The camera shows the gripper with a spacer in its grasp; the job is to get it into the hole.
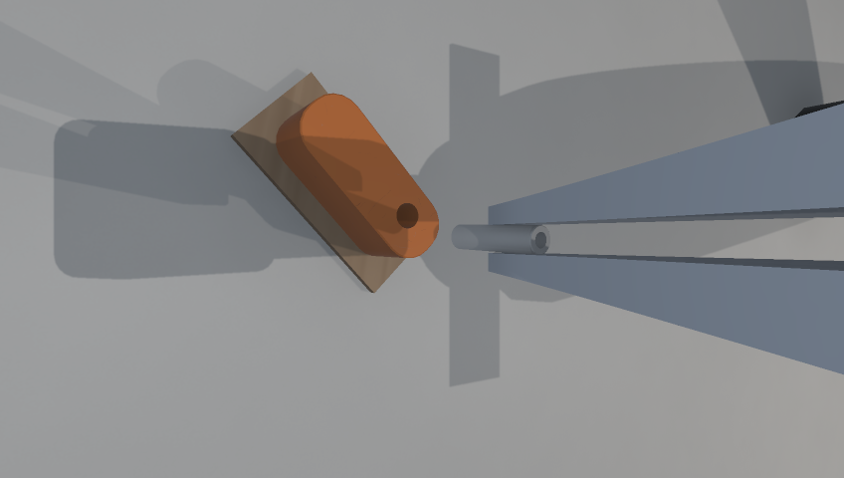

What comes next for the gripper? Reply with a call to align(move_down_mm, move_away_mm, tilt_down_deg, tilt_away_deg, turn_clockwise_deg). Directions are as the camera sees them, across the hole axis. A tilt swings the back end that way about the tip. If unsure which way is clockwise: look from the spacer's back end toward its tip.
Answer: align(-7.1, -10.2, -2, -2, 0)

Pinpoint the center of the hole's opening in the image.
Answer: (407,215)

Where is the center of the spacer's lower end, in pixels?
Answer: (460,236)

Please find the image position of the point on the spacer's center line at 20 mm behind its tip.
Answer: (508,238)

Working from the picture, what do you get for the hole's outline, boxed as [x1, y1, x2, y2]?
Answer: [396, 202, 418, 228]

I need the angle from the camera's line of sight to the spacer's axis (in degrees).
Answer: 39

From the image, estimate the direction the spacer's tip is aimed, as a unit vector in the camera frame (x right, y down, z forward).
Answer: [-0.56, -0.03, 0.83]

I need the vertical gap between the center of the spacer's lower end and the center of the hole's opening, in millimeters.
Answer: 13.6
